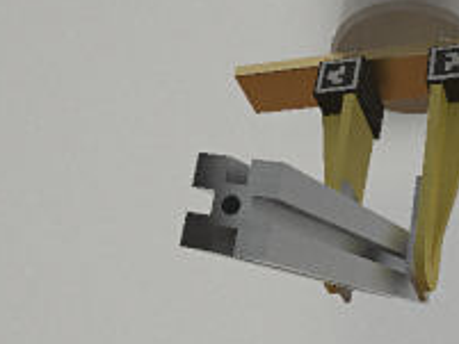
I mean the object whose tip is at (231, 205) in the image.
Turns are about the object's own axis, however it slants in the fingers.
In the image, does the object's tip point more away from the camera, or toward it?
toward
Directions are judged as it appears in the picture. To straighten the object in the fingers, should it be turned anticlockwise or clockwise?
anticlockwise
